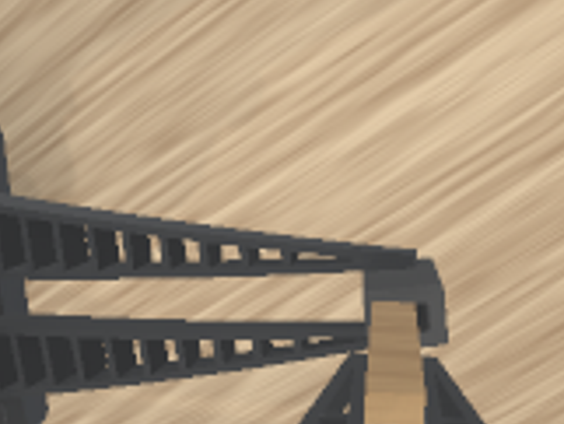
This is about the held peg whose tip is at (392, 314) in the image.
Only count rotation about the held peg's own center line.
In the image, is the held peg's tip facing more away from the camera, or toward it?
away
